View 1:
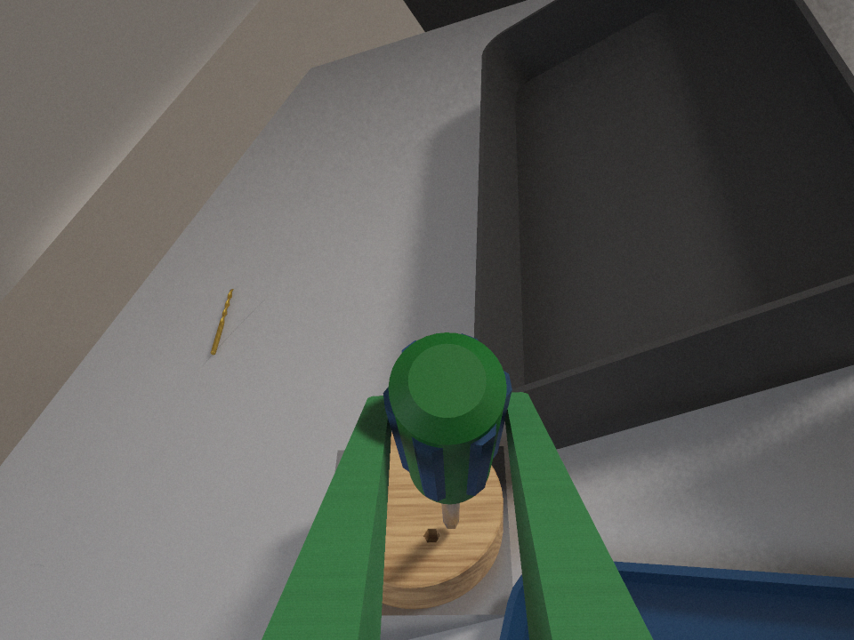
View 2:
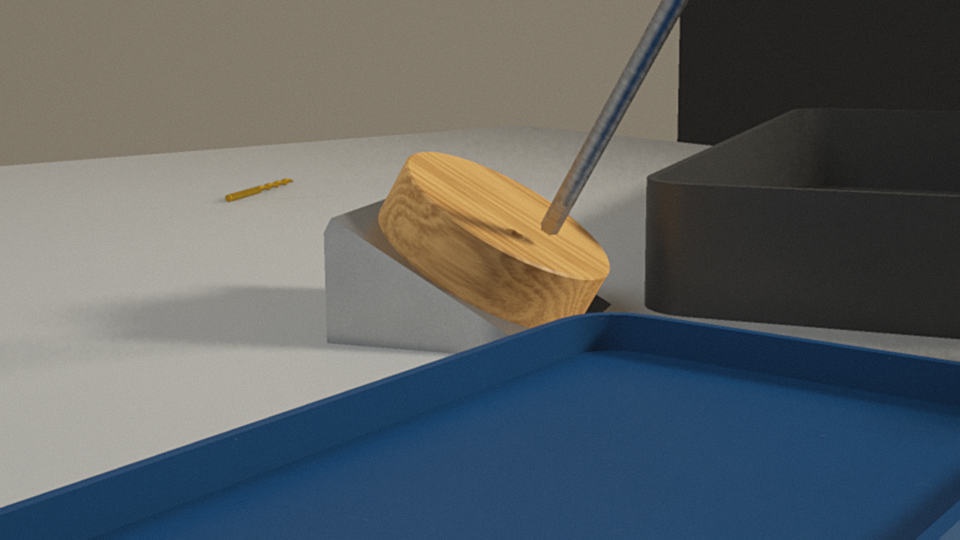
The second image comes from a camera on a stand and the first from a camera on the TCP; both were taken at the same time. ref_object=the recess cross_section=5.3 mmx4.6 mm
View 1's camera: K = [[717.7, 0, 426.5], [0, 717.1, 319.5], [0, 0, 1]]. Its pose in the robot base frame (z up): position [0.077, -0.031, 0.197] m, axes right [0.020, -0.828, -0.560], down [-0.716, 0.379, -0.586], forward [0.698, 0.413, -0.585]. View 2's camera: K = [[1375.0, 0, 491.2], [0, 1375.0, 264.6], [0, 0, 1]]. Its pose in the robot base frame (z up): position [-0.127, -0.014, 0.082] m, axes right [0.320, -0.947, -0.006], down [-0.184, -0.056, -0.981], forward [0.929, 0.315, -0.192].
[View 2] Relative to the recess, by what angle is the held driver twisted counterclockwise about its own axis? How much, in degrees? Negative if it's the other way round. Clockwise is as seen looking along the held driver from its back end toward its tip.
1
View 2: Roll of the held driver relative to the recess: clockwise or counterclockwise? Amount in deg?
1° counterclockwise
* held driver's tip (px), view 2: (548, 229)
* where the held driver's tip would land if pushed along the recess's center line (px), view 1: (451, 529)
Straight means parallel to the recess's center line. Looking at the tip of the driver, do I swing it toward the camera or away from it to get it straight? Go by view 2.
Toward
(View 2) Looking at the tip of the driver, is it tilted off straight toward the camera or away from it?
Away
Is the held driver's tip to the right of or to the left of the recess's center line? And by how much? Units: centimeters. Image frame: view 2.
0.65 cm right
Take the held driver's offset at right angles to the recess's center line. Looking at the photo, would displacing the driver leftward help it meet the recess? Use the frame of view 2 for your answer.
Yes
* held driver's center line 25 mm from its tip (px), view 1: (450, 508)
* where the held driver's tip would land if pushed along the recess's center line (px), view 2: (539, 245)
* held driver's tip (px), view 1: (451, 521)
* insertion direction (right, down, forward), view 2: [-0.47, 0.82, 0.32]
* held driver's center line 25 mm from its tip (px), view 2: (590, 152)
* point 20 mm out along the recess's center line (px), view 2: (555, 163)
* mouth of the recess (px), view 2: (515, 233)
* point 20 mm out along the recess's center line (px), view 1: (427, 502)
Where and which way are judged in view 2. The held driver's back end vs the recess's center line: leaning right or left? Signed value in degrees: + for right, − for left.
-1
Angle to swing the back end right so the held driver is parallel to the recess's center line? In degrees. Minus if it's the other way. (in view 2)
1
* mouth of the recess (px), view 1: (431, 535)
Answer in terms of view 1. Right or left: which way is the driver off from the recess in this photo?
It's off to the right.
